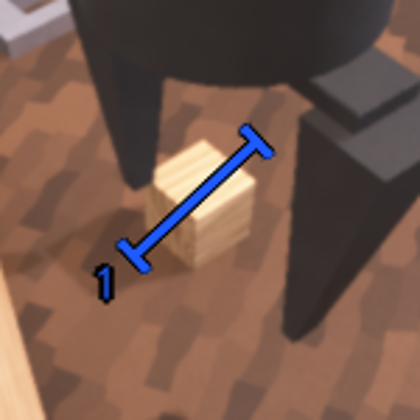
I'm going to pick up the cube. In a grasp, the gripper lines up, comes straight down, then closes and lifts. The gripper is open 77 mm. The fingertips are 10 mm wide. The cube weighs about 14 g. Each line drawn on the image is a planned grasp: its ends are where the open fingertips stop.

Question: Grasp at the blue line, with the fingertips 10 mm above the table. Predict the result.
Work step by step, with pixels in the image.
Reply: Open fingertips: (133, 256) and (256, 141)
Way in: clear.
The fingers overlap it by 18 mm from their tips.
Width at the pads: 30 mm
Once gripped, the pads press on it about 5° from head-on.
Weight: about 14 g
Center of mass: (198, 205), 6 mm horizontally from the middle of where it's gripped
The pads can hold that.
Answer: It's held firmly, and lifts cleanly.
